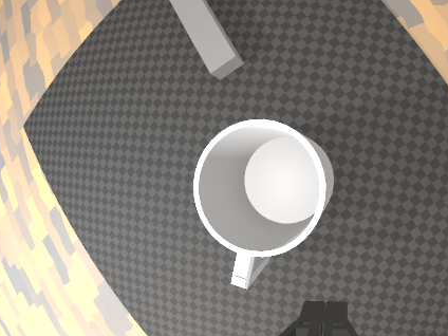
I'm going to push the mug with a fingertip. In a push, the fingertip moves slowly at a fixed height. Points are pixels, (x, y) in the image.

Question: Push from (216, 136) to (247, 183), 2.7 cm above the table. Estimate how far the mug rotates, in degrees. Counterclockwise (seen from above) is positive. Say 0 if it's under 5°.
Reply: 8

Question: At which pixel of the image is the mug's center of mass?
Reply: (274, 191)

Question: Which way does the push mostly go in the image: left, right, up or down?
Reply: down
